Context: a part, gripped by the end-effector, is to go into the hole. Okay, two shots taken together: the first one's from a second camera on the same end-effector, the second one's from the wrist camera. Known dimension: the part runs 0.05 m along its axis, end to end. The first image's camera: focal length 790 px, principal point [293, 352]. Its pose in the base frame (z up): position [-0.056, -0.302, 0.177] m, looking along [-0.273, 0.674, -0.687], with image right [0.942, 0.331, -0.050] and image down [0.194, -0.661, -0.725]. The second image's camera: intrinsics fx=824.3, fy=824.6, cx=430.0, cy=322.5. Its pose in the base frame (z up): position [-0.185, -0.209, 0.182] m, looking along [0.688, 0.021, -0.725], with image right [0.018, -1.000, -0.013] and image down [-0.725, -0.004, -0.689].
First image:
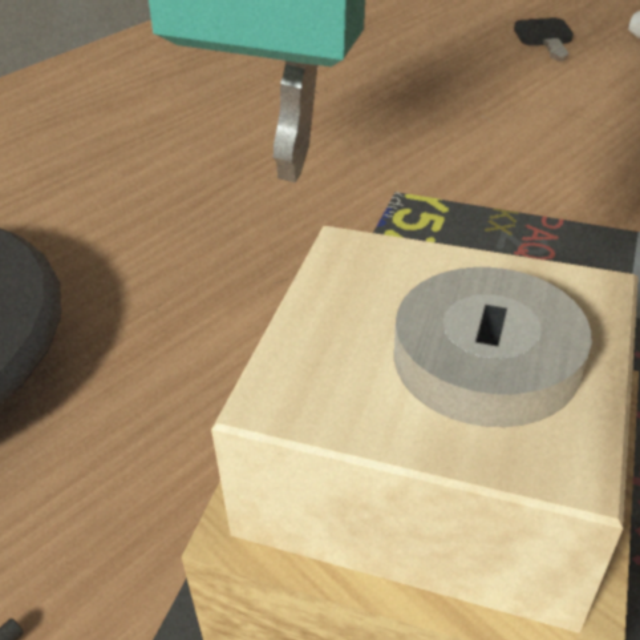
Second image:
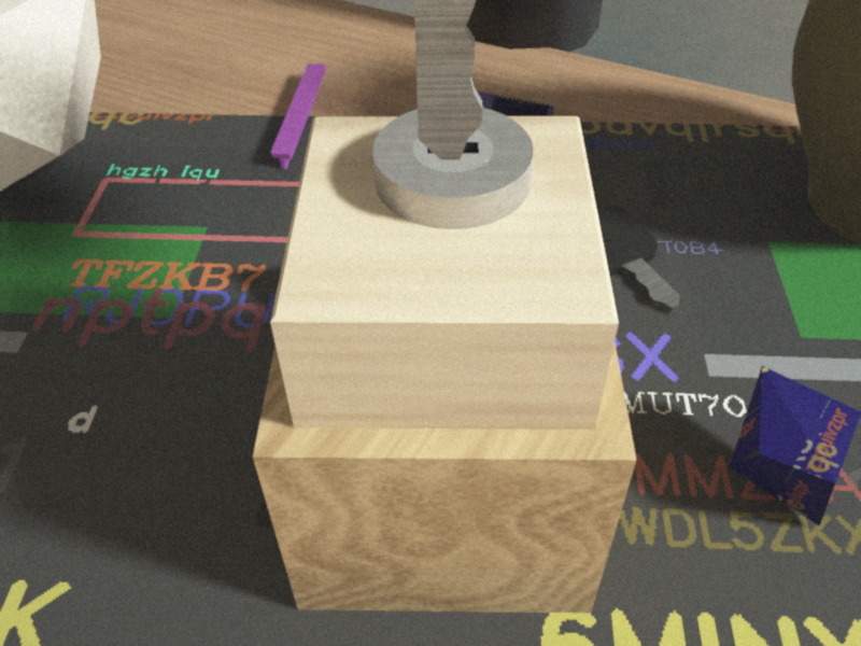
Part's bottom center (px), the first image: [289, 176]
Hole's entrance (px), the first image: [491, 325]
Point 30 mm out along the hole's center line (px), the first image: [521, 144]
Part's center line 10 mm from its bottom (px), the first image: [295, 112]
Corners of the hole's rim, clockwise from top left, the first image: [485, 304], [507, 308], [498, 347], [474, 342]
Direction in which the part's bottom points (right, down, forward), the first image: [-0.08, 0.70, 0.71]
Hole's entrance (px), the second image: [452, 147]
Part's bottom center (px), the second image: [450, 155]
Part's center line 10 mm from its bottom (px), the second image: [450, 83]
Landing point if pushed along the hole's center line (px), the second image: [449, 267]
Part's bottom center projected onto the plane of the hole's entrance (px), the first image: [296, 287]

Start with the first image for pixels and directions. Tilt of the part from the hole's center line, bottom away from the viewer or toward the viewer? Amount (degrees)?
1.3 degrees away

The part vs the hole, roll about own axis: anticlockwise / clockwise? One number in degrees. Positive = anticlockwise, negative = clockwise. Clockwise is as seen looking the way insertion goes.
0.0

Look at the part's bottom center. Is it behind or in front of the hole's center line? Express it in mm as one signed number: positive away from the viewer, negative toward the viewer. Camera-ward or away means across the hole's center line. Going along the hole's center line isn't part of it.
7.3

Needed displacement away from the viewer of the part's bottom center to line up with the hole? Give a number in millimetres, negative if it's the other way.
-7.3

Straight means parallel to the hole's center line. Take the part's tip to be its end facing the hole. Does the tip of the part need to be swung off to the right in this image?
Yes.

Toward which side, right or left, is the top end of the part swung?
right

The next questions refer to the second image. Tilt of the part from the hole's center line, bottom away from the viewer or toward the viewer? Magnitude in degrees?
7.7 degrees toward

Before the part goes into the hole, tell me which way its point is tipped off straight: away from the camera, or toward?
Toward
